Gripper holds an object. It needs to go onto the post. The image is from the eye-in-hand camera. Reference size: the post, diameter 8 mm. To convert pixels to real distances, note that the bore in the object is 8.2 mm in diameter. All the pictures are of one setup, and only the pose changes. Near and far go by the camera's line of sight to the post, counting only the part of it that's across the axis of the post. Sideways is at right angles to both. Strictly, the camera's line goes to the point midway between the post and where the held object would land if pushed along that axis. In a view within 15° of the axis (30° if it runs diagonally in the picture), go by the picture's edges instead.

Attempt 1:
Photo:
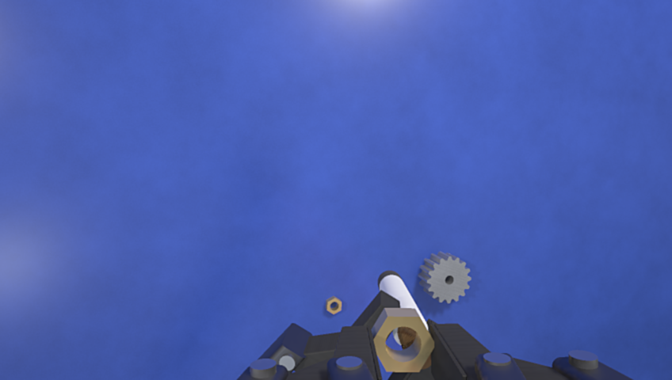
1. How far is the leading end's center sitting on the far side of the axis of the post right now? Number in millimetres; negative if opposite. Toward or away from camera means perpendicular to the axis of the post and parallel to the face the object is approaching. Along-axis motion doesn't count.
-7.3
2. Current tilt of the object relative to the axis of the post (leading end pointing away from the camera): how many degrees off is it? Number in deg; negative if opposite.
-2
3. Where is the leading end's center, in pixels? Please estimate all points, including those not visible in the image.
[399, 333]
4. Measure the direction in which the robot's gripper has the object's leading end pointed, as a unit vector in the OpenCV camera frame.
[0.00, -0.04, 1.00]

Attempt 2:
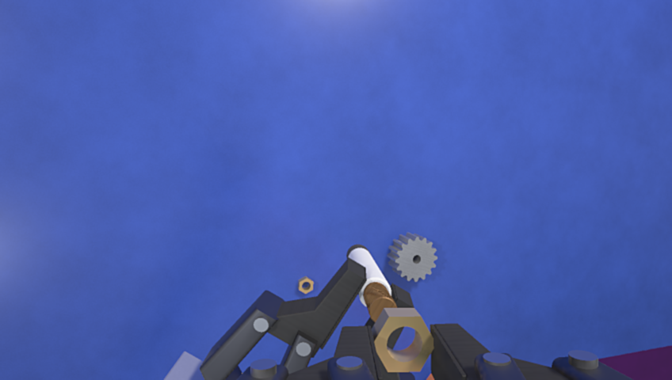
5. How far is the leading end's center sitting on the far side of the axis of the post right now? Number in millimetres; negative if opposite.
2.1
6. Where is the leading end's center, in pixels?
[398, 333]
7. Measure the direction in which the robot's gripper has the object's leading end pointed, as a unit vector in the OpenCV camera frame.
[-0.07, -0.04, 1.00]

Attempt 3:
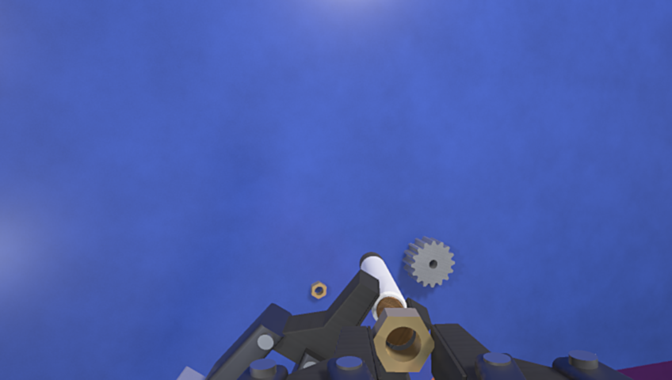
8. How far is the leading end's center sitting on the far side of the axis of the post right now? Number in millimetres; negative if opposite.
0.0
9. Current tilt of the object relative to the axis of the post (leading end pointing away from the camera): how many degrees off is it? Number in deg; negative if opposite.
0
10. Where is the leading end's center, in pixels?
[399, 333]
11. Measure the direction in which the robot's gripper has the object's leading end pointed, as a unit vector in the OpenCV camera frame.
[0.00, -0.04, 1.00]

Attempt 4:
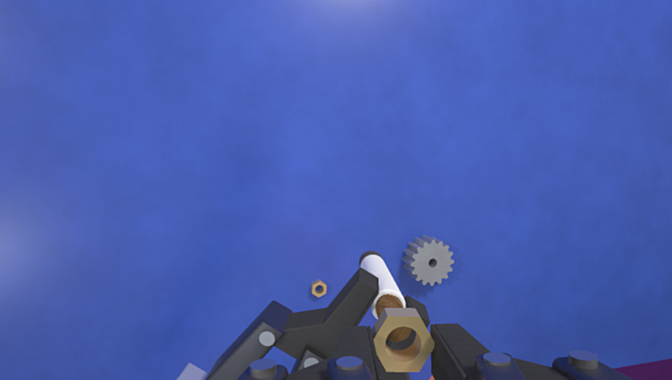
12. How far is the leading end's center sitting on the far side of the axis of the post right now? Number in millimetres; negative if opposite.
0.0
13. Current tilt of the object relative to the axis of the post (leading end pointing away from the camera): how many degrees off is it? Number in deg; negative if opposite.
0
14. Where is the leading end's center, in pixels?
[399, 333]
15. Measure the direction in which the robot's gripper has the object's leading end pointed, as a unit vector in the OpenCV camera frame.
[0.00, -0.04, 1.00]

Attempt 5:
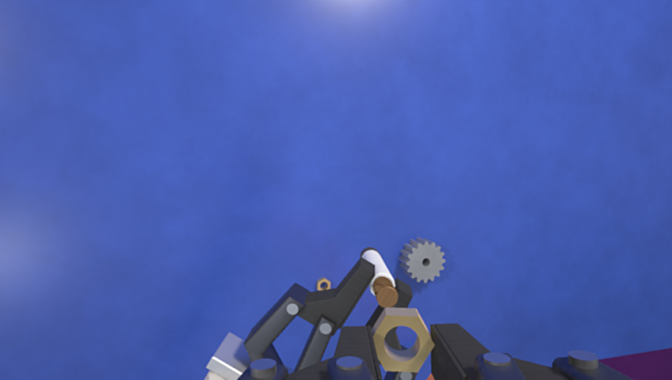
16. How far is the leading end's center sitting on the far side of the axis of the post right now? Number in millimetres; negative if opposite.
-5.2
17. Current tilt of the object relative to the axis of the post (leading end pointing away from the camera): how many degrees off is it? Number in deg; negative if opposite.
3
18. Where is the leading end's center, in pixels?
[400, 333]
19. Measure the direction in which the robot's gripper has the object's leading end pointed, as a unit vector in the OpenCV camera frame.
[0.09, -0.01, 1.00]

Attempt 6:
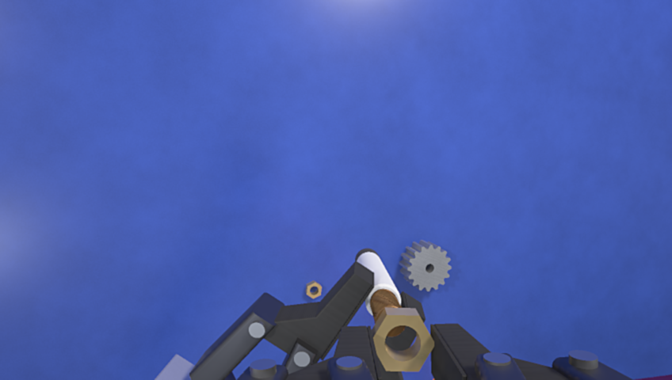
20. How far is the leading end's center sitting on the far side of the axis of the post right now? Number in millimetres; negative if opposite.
3.4
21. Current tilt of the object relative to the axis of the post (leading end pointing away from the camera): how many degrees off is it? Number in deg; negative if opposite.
2
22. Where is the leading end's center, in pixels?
[399, 333]
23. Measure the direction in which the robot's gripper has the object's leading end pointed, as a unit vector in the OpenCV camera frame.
[0.03, 0.01, 1.00]
